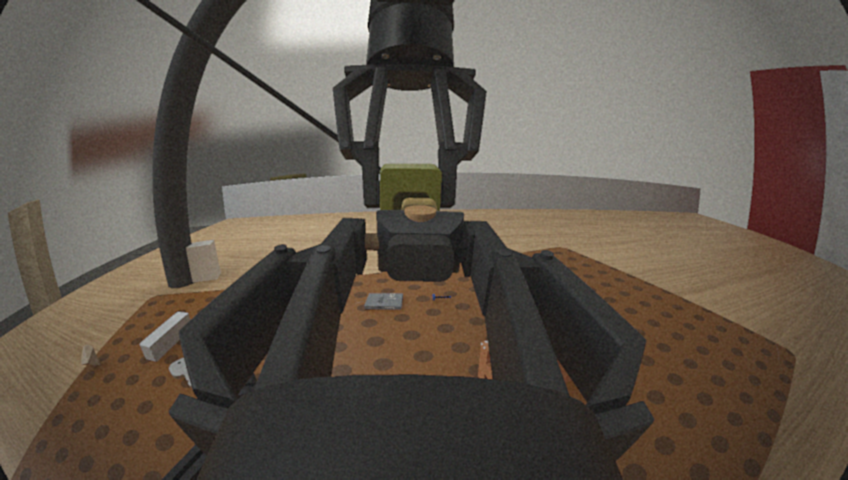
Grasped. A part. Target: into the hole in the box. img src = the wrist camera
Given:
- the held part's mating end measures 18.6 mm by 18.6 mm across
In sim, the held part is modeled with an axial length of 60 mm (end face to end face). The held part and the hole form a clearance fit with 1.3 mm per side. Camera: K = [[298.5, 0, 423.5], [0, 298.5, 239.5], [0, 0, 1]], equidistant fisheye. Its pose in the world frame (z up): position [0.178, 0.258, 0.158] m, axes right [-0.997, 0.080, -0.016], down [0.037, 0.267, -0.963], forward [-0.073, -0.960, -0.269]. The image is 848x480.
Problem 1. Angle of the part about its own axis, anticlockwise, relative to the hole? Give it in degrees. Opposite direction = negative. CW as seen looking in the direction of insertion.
0
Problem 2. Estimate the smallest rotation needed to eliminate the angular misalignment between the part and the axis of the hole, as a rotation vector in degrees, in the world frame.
[0, 0, 3]
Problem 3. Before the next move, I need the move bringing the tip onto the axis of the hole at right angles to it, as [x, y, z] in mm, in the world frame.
[3.7, 0.0, 0.2]
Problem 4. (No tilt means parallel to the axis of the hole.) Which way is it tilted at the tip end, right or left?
right
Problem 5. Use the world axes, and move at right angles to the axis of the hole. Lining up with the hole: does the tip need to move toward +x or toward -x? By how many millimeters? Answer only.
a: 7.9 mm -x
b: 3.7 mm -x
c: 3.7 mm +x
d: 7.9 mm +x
c
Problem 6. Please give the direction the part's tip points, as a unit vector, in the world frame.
[-0.06, -0.99, 0.12]
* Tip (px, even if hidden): (418, 214)
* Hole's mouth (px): (411, 211)
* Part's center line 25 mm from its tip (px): (419, 229)
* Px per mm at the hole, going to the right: 1.7
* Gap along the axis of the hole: 5.6 mm
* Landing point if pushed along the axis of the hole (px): (418, 211)
